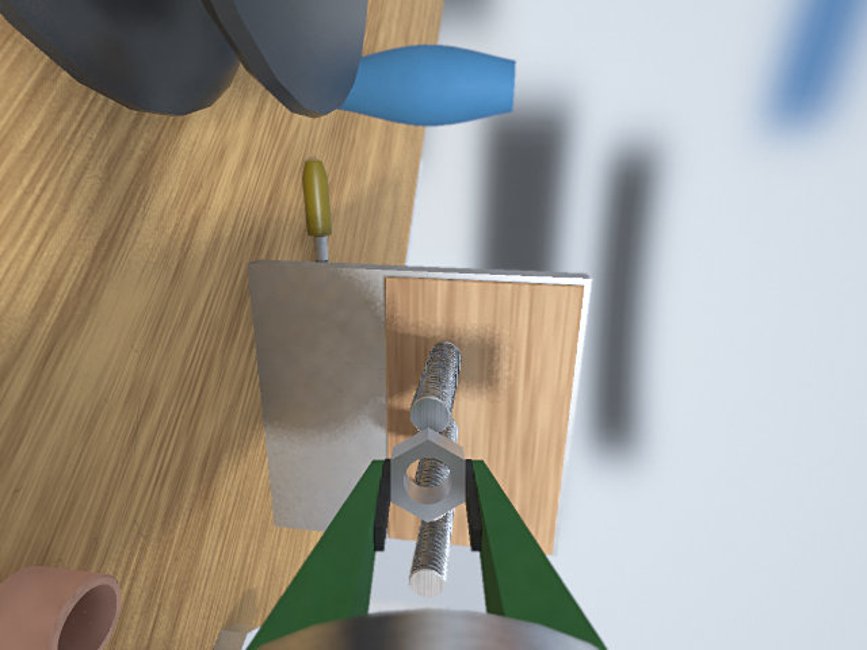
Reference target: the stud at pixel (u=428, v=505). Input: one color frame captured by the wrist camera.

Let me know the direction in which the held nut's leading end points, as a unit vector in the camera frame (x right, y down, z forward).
[-0.01, -0.09, 1.00]
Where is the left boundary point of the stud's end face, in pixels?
(409, 501)
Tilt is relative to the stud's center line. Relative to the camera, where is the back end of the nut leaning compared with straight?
Toward the camera
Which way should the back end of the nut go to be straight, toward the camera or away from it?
Away from the camera, by 14°.
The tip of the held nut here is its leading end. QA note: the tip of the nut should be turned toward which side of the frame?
Right
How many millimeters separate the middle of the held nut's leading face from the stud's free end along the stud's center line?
3.5 mm
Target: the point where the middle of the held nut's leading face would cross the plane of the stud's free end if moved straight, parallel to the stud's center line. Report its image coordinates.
(429, 458)
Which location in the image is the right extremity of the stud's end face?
(447, 510)
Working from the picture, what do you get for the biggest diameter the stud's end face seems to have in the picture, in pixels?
39 px
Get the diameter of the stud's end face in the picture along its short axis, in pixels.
32 px
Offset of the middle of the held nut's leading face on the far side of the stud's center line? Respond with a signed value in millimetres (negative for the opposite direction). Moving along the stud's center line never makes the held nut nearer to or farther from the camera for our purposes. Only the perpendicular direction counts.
-16.0
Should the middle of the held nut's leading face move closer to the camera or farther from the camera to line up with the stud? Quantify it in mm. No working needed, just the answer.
farther, 16.0 mm
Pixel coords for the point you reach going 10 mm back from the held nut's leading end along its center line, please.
(427, 480)
